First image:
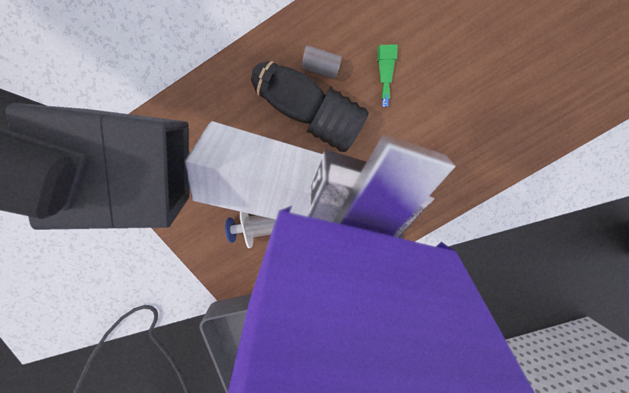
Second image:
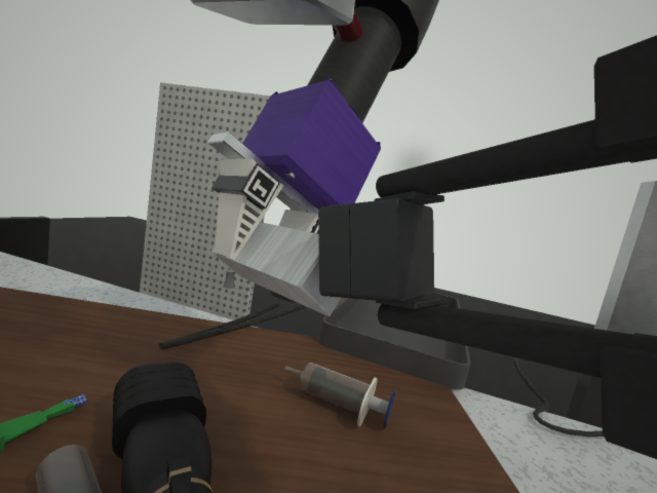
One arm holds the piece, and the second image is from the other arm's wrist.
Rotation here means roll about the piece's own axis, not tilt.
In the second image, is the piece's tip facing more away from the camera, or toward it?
Toward
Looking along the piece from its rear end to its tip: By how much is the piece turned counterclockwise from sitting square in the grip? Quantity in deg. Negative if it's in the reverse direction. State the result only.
10.9
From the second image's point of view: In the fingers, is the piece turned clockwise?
Yes
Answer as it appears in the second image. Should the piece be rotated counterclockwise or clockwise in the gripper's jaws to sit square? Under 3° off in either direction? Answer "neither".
Counterclockwise
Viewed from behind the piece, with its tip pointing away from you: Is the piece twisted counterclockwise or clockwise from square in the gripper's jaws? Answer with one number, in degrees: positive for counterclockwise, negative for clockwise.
10.9
